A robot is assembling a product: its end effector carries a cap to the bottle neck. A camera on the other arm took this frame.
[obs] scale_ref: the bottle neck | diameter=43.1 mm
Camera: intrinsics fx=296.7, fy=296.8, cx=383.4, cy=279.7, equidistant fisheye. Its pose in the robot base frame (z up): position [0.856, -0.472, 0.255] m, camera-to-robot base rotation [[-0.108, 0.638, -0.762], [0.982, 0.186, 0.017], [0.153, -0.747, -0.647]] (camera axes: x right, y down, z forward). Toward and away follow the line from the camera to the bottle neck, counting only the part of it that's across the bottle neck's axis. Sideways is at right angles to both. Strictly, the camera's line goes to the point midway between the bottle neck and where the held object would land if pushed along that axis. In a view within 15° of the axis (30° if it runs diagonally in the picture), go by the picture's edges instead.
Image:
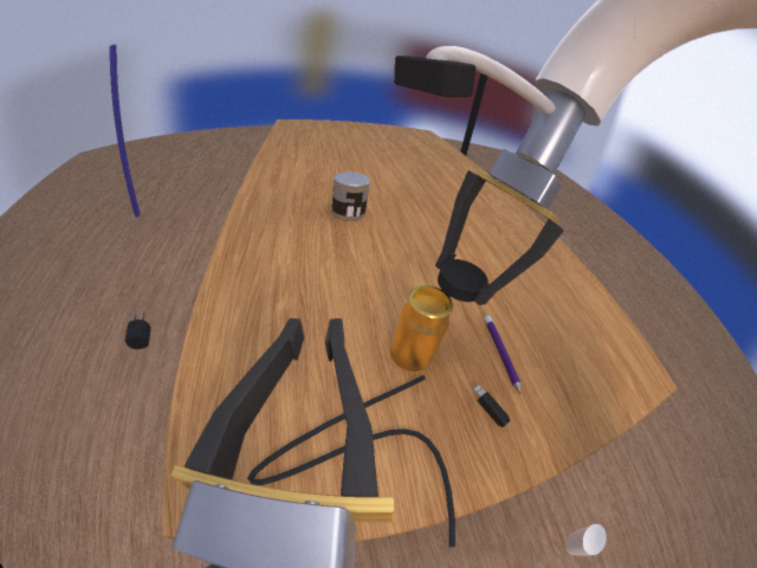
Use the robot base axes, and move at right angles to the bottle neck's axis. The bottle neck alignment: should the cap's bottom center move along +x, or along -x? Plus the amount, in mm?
26.5 mm +x

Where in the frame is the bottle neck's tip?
(431, 300)

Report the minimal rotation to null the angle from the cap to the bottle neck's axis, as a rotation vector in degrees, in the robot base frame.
[0, 0, 0]

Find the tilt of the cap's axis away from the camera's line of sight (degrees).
53

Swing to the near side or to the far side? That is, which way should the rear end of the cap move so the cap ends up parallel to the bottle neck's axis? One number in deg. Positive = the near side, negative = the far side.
0

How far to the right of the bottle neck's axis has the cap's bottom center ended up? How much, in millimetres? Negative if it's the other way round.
20.6

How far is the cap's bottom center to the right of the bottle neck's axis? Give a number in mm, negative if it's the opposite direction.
20.6

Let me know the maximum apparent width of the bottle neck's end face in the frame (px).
44

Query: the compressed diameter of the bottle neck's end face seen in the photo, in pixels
29

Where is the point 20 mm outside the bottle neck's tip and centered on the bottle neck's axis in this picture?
(437, 284)

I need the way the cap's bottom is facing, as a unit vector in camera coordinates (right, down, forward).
[-0.15, 0.75, 0.65]

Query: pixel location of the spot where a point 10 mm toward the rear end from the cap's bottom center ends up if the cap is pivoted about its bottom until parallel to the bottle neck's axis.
(463, 277)

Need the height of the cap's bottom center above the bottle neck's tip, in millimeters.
3.5

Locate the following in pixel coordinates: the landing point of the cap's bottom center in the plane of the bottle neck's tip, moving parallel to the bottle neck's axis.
(459, 287)

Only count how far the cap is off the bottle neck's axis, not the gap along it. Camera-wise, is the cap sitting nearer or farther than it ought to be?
farther

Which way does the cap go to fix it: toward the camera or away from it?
Toward the camera, 34.1 mm.

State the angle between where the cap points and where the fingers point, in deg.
23

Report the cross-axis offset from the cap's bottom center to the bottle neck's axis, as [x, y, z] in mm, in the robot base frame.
[26.5, -29.8, 0.0]

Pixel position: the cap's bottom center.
(460, 284)

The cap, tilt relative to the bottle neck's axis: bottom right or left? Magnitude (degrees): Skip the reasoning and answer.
0°

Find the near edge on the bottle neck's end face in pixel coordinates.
(425, 314)
